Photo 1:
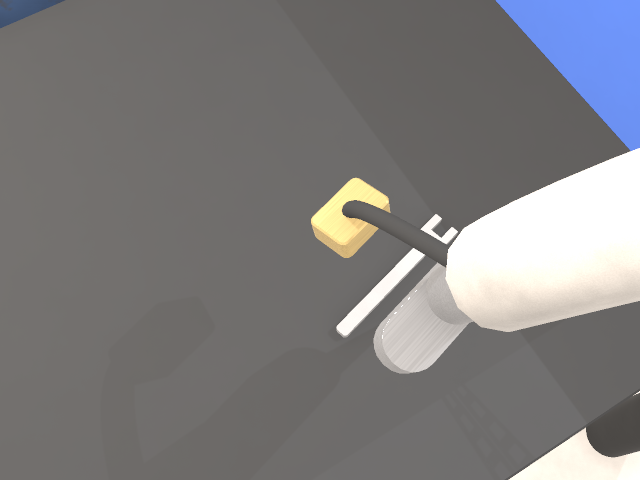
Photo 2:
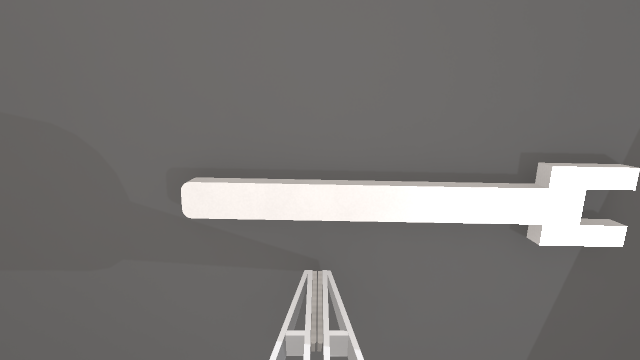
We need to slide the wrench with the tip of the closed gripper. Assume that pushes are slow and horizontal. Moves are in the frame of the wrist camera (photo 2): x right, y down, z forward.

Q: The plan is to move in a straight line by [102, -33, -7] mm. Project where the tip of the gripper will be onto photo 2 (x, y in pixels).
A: [602, 187]

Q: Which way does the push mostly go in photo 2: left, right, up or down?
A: right

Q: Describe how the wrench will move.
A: It slides, and turns counterclockwise by about 10° (seen from above).

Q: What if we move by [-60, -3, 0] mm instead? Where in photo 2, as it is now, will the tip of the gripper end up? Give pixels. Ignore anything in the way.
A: [156, 266]
